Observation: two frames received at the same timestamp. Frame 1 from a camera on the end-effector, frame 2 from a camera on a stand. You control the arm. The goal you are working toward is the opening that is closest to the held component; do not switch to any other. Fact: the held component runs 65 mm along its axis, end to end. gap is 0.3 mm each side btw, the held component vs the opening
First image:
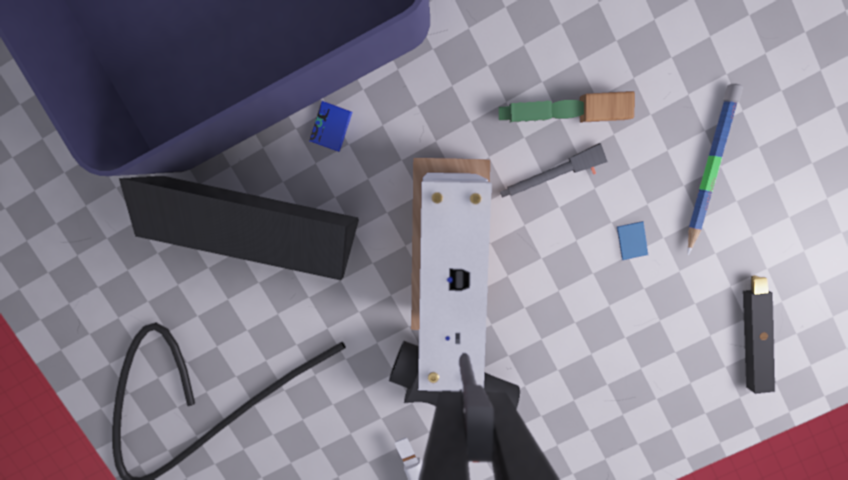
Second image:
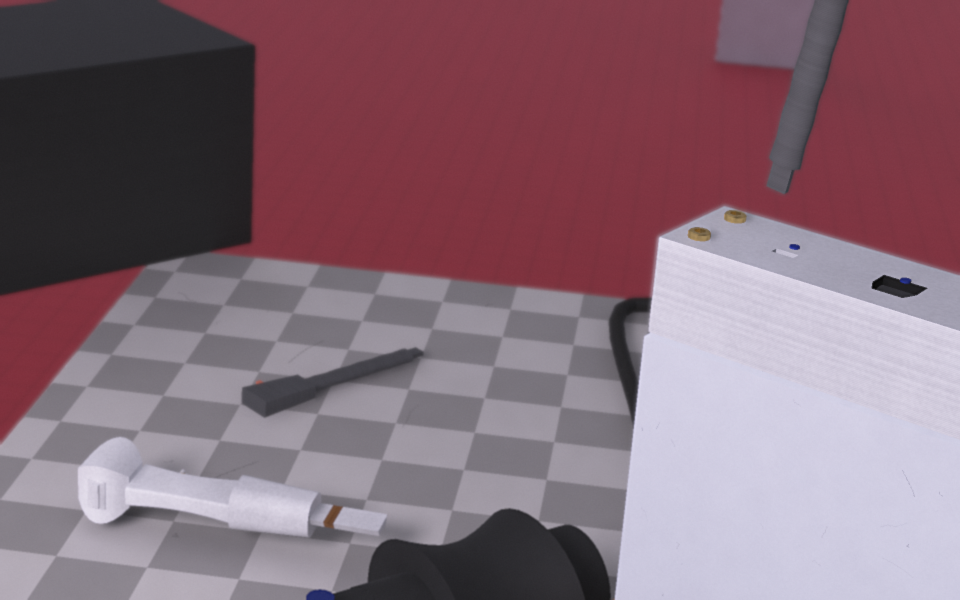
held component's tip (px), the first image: (463, 358)
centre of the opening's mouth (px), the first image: (457, 338)
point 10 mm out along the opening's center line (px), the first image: (458, 348)
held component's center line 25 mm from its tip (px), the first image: (468, 379)
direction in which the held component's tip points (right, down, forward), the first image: [0.03, -0.02, 1.00]
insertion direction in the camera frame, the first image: [0.03, -0.17, 0.99]
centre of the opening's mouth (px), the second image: (784, 253)
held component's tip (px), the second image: (777, 189)
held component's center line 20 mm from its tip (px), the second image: (806, 89)
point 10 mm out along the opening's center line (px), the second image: (791, 202)
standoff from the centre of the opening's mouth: 12.3 mm
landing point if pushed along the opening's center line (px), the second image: (768, 251)
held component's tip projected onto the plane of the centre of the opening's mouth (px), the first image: (462, 344)

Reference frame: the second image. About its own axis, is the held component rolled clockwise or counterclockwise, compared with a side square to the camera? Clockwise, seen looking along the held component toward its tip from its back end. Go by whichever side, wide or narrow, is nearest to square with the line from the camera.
clockwise

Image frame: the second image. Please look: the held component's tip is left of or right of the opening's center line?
left

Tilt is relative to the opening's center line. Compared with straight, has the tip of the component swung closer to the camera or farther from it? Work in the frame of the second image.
farther

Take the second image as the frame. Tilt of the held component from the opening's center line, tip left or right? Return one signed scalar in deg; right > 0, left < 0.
-8

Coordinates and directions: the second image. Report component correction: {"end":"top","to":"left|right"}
{"end":"top","to":"left"}
